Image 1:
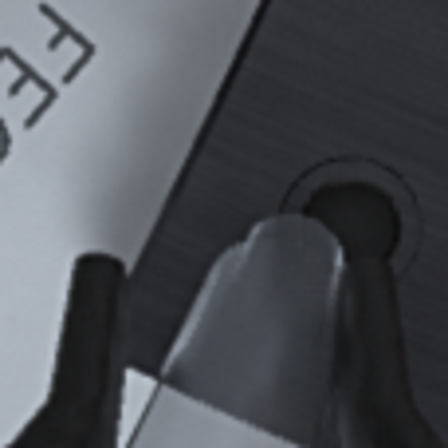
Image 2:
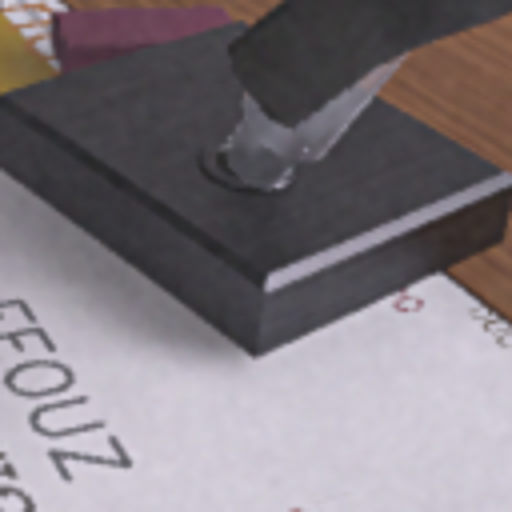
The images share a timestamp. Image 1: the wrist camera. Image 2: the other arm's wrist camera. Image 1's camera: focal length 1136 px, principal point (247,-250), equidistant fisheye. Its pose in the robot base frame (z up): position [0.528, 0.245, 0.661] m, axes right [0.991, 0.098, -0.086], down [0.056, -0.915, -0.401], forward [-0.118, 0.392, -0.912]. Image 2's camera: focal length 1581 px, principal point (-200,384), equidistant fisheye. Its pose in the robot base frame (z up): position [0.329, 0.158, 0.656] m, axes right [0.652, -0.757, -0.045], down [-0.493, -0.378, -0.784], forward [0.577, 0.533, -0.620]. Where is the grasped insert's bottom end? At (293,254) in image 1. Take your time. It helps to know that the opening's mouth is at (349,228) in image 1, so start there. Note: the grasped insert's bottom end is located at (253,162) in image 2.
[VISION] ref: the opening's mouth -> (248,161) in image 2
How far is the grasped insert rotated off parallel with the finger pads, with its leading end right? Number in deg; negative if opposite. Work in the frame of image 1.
11
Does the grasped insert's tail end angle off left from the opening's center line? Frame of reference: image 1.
Yes
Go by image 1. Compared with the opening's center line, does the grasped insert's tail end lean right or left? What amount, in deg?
7° left
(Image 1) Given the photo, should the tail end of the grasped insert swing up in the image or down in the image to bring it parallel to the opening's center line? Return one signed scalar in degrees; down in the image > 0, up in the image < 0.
-27
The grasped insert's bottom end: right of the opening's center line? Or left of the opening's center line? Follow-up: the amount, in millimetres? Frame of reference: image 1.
6 mm left
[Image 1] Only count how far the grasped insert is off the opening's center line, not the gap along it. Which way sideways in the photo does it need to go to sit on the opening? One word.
right
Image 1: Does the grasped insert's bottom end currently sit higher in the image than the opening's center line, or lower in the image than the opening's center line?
Lower
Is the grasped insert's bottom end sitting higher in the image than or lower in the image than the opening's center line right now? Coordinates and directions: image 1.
Lower
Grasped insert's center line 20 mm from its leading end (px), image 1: (258,356)
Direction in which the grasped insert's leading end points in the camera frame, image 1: [0.19, -0.06, 0.98]
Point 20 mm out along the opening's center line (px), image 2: (262,46)
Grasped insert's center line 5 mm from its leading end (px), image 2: (269,142)
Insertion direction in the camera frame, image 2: [0.04, 0.78, 0.62]
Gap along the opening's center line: 4 mm
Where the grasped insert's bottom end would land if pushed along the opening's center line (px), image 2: (251,182)
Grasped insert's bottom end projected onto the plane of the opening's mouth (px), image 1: (295,253)
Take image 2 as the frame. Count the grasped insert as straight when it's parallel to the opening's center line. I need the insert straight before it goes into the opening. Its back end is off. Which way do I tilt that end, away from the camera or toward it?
Away from the camera.
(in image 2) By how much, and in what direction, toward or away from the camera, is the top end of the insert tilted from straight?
16° toward the camera
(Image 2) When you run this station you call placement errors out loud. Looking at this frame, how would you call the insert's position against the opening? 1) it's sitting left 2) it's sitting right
2
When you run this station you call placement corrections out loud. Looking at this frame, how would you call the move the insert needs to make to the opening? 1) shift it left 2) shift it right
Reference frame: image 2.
1
